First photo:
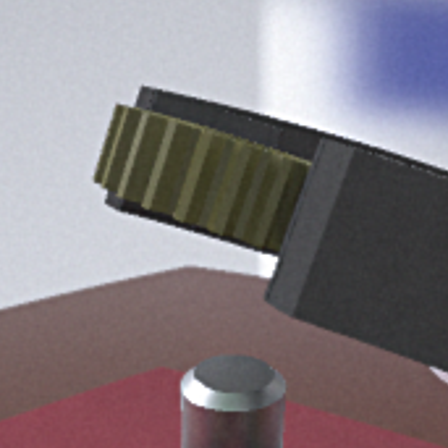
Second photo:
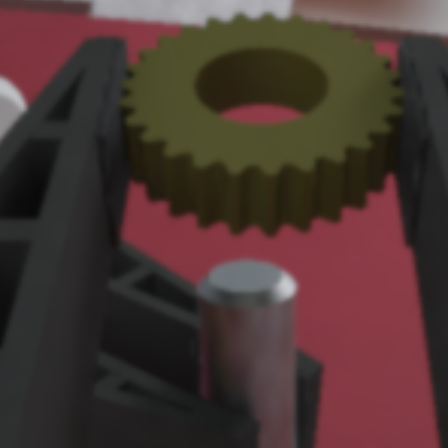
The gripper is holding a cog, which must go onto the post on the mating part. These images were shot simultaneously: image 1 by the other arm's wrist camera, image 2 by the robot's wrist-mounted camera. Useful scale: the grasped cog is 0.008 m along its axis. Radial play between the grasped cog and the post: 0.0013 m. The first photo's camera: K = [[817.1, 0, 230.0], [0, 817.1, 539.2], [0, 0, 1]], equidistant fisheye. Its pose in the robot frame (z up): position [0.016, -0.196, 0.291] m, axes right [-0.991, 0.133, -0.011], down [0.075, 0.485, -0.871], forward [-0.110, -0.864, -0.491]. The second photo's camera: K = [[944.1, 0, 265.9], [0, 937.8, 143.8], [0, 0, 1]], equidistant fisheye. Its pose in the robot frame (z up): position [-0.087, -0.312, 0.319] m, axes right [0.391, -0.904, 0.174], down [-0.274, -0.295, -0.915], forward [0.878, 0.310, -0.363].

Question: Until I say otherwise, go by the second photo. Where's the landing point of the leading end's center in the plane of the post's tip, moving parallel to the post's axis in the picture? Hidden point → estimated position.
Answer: (263,279)

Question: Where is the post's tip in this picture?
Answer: (246,275)

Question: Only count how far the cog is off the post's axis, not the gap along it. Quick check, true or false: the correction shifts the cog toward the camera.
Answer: False

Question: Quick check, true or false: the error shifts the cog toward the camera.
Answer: True

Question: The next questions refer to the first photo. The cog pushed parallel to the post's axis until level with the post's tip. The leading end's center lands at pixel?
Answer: (233,363)

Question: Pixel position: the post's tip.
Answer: (233,373)

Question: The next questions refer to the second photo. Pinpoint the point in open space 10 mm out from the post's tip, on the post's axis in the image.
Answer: (244,196)

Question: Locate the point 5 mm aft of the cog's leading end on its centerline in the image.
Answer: (261,106)

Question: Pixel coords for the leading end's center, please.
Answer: (261,142)

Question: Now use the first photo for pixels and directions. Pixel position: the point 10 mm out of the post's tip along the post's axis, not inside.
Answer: (235,288)

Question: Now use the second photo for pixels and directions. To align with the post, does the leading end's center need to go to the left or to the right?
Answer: Left

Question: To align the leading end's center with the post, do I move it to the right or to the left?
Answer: Left

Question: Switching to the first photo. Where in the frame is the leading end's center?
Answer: (236,220)

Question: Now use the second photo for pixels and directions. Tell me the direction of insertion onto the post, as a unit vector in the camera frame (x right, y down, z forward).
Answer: [0.01, 0.96, 0.29]

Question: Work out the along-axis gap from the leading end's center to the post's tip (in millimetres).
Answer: 17 mm

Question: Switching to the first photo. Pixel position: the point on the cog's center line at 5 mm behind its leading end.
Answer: (252,174)

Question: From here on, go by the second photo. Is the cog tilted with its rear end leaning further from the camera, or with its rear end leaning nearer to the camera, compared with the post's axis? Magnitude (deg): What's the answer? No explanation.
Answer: Nearer, 21 degrees

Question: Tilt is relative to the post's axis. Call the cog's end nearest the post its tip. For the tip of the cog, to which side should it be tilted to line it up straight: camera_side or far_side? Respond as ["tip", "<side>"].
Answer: ["tip", "camera_side"]
